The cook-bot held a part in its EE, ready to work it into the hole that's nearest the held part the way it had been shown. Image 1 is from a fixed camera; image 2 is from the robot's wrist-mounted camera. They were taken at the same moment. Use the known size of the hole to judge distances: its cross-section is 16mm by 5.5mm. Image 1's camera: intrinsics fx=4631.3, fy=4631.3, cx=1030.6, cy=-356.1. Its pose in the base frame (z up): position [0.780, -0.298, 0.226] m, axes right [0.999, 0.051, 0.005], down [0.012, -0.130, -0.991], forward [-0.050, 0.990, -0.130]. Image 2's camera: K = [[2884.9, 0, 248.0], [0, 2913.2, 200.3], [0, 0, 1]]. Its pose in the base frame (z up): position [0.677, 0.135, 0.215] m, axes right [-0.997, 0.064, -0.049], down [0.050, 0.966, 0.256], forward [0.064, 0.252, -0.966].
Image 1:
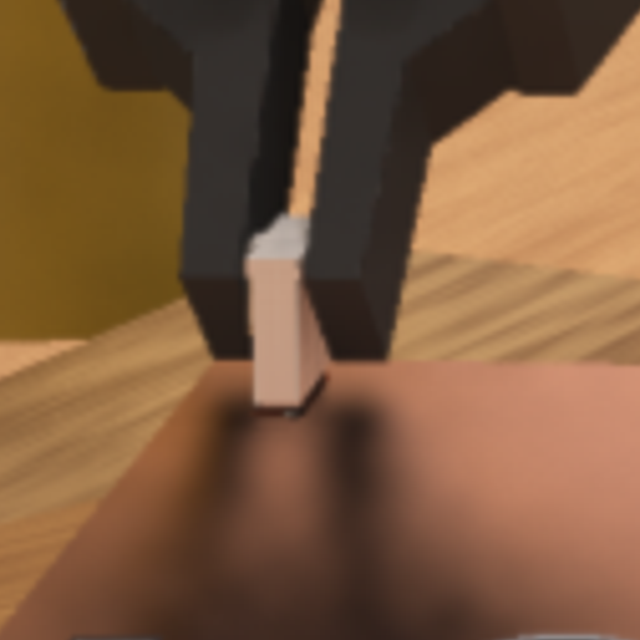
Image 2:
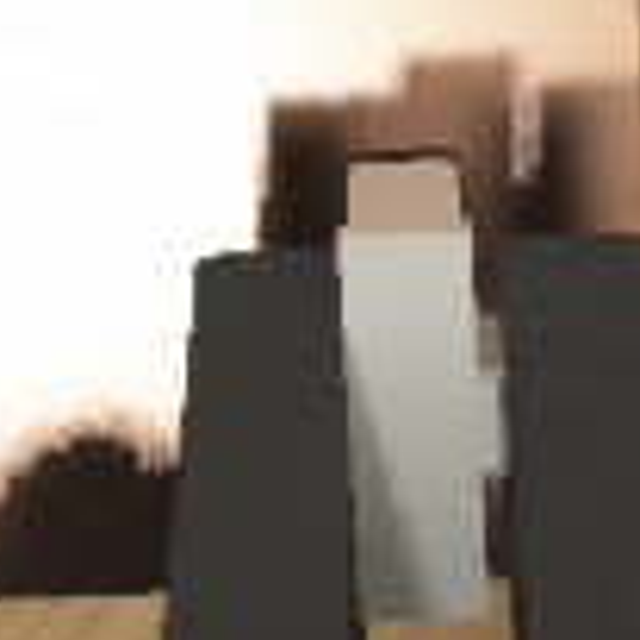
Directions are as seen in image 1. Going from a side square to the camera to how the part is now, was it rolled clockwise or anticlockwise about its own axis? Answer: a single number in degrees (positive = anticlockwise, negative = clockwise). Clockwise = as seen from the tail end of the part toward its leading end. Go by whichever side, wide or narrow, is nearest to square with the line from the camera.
-12
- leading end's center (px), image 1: (292, 384)
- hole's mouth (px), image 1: (292, 395)
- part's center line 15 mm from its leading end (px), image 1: (289, 247)
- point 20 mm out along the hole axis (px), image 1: (289, 211)
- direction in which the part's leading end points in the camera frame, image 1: [0.00, 0.99, 0.14]
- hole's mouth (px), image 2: (410, 312)
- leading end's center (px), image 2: (410, 320)
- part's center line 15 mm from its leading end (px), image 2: (414, 422)
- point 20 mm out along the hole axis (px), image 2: (412, 455)
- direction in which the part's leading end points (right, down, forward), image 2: [0.04, -0.25, 0.97]
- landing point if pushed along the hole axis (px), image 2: (410, 312)
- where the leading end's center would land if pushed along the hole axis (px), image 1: (292, 395)
